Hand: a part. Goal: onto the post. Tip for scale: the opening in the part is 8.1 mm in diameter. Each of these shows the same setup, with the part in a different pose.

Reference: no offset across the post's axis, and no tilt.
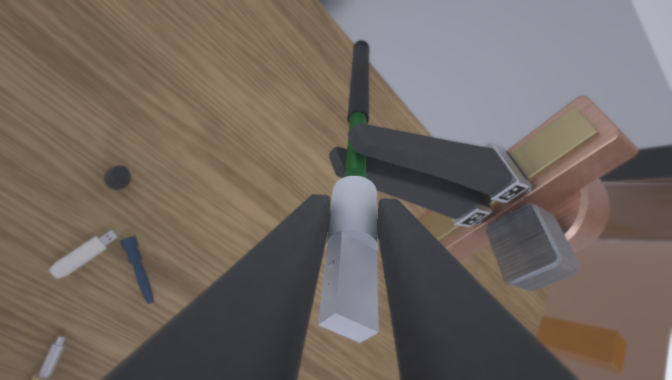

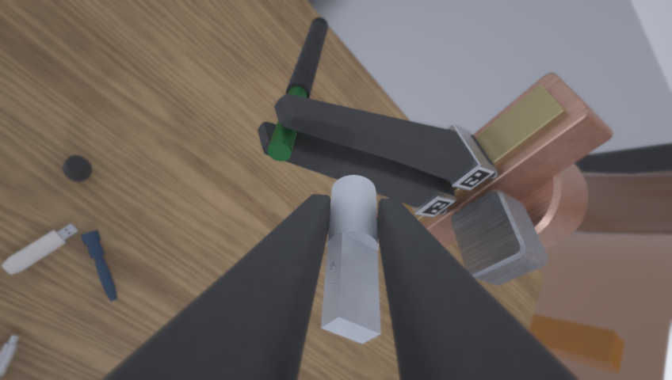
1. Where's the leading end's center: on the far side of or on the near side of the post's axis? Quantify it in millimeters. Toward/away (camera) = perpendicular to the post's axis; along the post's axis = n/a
10.3 mm to the far side
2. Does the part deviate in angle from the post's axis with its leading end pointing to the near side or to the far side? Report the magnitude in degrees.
2 deg to the near side
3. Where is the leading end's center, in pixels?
[353, 191]
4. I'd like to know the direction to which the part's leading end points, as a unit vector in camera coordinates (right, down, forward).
[0.03, -0.67, 0.74]

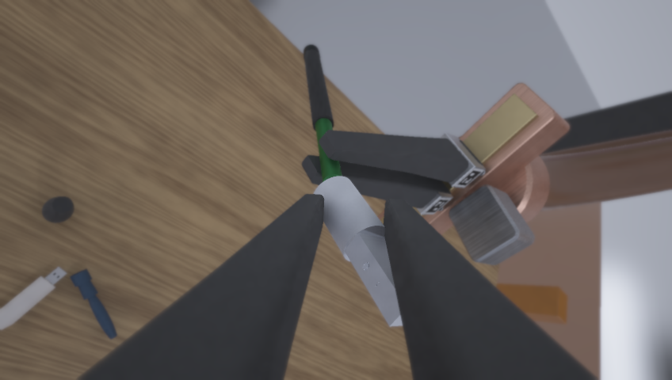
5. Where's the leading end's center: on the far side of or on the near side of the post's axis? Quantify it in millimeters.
4.6 mm to the near side
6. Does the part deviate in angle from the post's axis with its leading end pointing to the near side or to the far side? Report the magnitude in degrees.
3 deg to the near side
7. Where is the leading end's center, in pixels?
[332, 193]
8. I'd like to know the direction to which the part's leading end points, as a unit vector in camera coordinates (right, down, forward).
[-0.43, -0.60, 0.67]

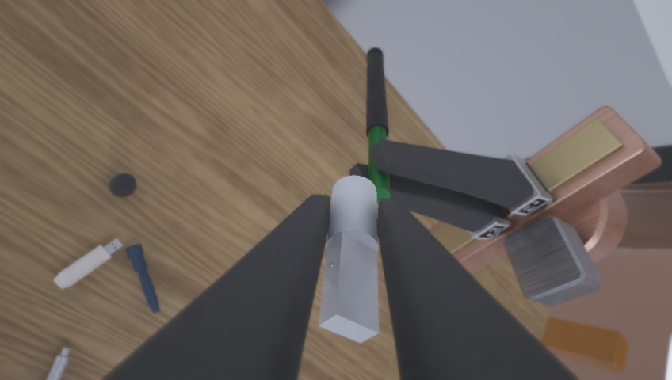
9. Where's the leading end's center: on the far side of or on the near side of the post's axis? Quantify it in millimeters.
2.1 mm to the near side
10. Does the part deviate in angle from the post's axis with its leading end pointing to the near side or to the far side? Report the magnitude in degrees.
0 deg
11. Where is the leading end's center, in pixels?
[354, 191]
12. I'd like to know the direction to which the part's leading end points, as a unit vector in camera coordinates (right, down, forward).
[0.05, -0.65, 0.75]

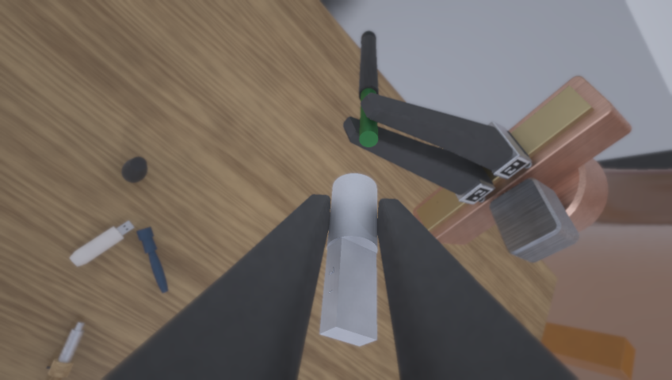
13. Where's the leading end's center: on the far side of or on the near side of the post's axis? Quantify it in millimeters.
1.9 mm to the far side
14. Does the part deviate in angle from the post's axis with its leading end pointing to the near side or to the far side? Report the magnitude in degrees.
10 deg to the near side
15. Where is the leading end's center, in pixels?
[354, 187]
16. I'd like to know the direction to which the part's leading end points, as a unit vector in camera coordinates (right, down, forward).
[0.05, -0.75, 0.66]

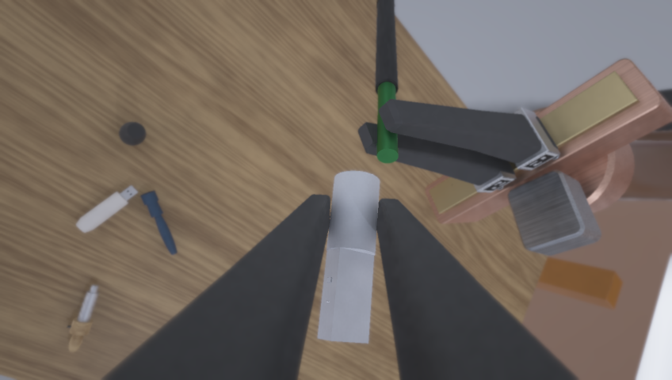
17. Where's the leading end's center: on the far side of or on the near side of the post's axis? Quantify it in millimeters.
1.3 mm to the near side
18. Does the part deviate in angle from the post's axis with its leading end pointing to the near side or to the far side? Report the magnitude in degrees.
20 deg to the near side
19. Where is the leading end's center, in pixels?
[357, 179]
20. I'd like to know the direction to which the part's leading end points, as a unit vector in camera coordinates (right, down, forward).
[0.09, -0.93, 0.35]

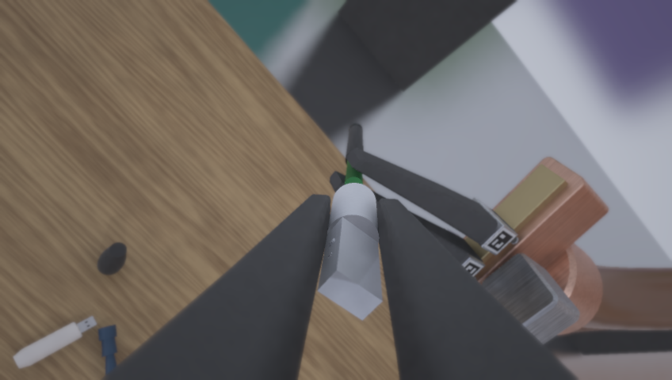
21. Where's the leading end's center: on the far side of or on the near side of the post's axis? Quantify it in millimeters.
1.4 mm to the near side
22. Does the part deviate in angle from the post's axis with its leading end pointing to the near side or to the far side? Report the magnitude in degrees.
3 deg to the near side
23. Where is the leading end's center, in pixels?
[354, 202]
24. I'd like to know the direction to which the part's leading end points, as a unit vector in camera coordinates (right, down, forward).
[0.05, -0.37, 0.93]

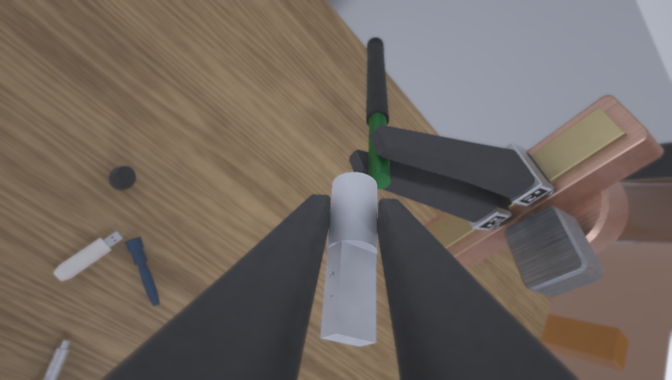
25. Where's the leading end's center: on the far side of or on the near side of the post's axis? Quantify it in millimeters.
0.6 mm to the near side
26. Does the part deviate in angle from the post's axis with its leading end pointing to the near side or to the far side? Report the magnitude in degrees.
14 deg to the near side
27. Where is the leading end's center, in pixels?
[354, 184]
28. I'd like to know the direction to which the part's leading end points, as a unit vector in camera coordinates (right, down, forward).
[0.05, -0.82, 0.58]
